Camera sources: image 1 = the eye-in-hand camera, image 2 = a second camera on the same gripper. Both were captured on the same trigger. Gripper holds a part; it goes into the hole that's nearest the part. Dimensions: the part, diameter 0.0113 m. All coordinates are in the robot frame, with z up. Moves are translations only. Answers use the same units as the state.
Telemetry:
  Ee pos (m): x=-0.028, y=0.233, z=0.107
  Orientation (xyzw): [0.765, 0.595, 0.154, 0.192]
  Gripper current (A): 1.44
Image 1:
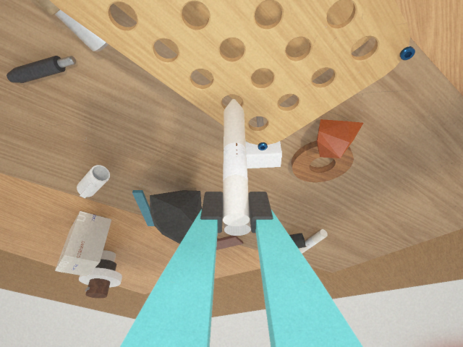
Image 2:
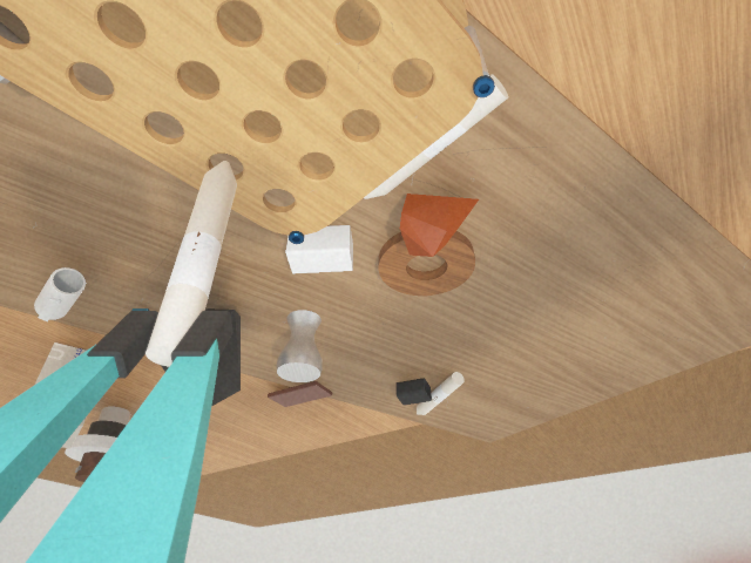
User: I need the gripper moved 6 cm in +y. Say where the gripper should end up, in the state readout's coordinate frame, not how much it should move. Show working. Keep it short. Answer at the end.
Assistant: Now at x=-0.028, y=0.233, z=0.107
Move by x=0.000, y=0.060, z=0.000
x: -0.028 + 0.000 = -0.028
y: 0.233 + 0.060 = 0.293
z: 0.107 + 0.000 = 0.107
Answer: x=-0.028, y=0.293, z=0.107
